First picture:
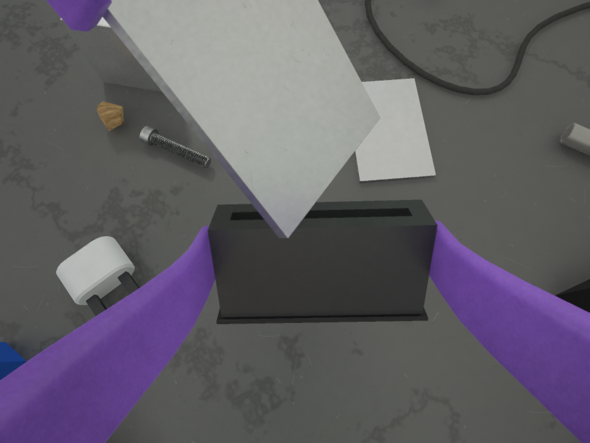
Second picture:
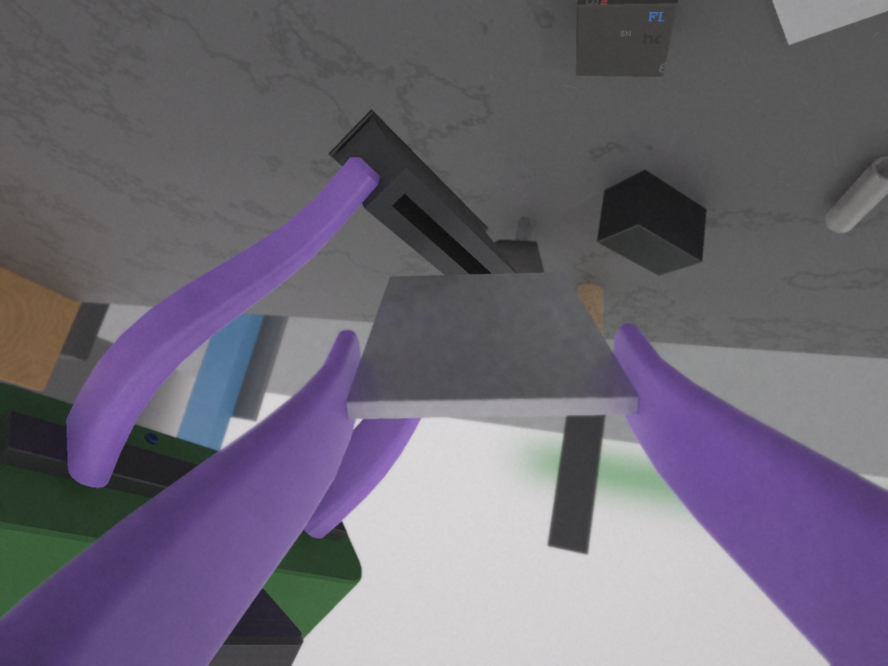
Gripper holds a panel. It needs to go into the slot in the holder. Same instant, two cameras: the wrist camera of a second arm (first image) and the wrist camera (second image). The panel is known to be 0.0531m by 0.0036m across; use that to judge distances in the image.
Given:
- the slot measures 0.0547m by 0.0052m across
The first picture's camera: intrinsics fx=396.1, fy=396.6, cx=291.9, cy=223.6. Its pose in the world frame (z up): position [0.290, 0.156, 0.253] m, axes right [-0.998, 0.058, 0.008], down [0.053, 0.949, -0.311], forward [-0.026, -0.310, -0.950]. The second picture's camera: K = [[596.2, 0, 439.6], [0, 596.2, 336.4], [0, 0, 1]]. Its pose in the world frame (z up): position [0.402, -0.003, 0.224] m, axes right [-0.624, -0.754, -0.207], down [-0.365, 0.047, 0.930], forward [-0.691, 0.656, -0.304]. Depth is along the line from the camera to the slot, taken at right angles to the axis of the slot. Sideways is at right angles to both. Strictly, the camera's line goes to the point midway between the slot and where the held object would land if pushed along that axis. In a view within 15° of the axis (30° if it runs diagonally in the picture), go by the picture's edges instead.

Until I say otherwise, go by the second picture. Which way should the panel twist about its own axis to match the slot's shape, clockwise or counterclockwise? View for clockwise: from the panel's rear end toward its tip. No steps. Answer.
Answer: clockwise
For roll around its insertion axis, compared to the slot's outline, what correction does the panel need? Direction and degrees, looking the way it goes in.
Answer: Clockwise 50°
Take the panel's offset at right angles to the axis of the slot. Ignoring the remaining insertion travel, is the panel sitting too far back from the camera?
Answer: Yes.
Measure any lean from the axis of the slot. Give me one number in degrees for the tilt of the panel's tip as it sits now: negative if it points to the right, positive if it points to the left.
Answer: -8°
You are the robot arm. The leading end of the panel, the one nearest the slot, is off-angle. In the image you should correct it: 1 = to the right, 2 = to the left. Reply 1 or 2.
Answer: 2
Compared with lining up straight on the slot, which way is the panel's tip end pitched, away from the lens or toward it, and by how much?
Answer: Away from the lens, 30°
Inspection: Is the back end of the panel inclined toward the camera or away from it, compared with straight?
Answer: The back end is inclined 30° toward the camera.
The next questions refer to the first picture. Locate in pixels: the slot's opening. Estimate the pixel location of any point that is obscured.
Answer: (320, 214)
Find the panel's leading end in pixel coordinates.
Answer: (334, 172)
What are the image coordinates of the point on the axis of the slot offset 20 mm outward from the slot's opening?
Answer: (320, 151)
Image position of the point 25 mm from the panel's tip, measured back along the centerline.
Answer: (287, 98)
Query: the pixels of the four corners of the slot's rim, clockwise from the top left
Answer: (232, 212), (408, 208), (412, 216), (229, 220)
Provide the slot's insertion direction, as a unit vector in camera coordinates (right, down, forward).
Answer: [0.03, 0.87, 0.49]
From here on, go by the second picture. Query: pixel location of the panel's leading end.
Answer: (476, 279)
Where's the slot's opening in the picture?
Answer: (452, 248)
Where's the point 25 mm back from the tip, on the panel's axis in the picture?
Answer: (479, 306)
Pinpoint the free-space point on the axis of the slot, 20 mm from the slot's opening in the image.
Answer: (477, 286)
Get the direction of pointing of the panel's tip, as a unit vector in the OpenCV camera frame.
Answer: [0.02, -0.38, 0.93]
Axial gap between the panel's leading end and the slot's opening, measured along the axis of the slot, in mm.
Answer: 13.5 mm
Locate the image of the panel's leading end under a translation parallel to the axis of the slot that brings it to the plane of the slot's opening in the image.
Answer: (460, 255)
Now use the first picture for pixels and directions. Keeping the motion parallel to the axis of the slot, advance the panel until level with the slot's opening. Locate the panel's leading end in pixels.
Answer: (334, 213)
